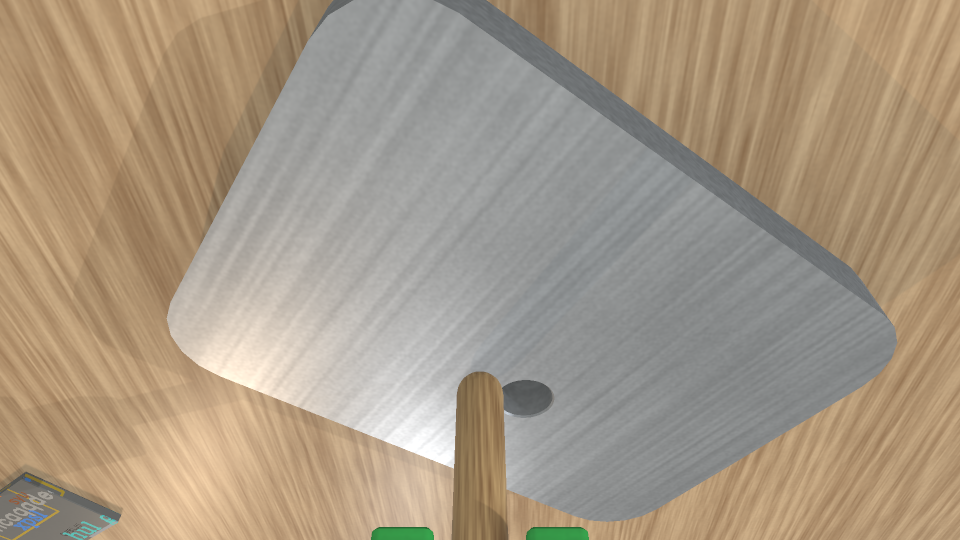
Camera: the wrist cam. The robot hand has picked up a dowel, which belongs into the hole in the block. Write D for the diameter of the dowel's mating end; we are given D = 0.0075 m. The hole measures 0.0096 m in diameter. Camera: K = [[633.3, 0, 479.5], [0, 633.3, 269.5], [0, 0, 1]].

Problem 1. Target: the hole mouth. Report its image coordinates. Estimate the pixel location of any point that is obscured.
(524, 399)

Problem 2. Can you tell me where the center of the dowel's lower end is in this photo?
(480, 377)

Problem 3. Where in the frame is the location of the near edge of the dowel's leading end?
(479, 370)

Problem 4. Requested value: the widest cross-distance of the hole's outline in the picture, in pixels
56 px

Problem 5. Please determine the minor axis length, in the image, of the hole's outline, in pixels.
35 px

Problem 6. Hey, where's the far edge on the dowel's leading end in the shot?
(480, 383)

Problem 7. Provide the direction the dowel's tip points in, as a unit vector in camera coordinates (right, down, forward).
[0.00, -0.64, 0.77]

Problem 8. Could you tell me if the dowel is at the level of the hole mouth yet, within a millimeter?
yes

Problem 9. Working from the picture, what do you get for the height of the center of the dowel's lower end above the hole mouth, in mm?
0 mm

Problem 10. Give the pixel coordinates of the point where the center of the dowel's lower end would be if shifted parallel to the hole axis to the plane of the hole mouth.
(480, 376)

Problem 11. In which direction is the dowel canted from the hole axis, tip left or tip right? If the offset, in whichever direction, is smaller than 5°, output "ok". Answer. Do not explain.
ok

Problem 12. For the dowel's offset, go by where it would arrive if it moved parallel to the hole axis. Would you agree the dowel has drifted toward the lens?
Yes

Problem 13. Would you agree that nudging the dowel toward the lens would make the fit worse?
Yes

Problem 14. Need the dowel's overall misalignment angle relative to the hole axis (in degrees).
0°
